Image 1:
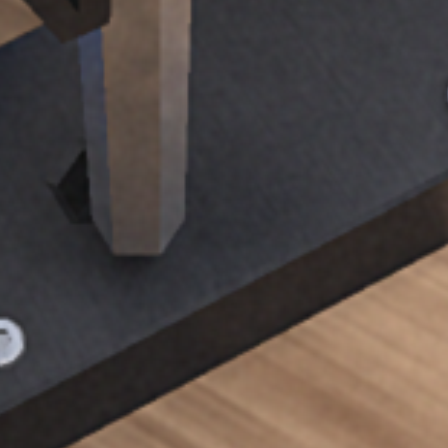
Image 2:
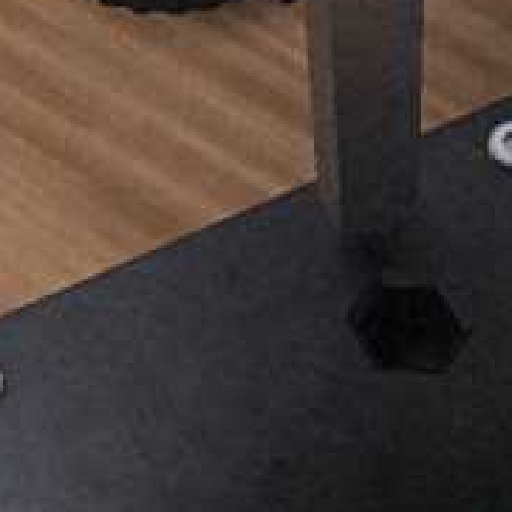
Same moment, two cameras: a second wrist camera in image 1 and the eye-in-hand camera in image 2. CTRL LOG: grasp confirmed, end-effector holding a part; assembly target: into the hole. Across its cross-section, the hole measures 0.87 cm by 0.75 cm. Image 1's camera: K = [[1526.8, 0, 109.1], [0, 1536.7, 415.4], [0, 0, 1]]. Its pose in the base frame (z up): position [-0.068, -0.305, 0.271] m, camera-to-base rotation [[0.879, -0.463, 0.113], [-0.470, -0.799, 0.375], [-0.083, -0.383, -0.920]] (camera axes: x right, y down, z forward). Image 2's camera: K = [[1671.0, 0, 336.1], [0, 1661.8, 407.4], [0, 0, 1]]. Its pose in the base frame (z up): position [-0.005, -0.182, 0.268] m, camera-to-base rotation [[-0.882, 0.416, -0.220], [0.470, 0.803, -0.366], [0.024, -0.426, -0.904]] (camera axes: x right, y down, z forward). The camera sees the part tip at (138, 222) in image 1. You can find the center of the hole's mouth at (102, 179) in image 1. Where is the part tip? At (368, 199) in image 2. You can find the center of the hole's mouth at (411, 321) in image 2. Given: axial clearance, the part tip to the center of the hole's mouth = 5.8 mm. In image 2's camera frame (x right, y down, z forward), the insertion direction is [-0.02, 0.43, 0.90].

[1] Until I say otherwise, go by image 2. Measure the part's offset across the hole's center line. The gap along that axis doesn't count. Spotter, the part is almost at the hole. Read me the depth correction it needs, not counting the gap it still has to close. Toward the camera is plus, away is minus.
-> +8 mm
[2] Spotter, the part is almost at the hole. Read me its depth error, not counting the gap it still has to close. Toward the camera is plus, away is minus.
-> -8 mm
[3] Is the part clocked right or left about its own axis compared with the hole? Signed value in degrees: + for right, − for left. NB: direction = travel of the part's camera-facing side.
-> 0.0
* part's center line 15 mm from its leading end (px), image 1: (135, 121)
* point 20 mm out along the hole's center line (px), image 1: (80, 48)
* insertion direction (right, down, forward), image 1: [0.08, 0.38, 0.92]
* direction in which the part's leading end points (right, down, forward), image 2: [0.03, 0.41, 0.91]
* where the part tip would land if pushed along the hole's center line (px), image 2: (365, 236)
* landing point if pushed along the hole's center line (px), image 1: (142, 254)
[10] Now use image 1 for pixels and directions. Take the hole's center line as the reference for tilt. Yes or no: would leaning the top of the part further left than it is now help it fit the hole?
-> yes
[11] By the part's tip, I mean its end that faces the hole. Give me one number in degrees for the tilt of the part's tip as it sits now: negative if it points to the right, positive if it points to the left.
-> +3.2°
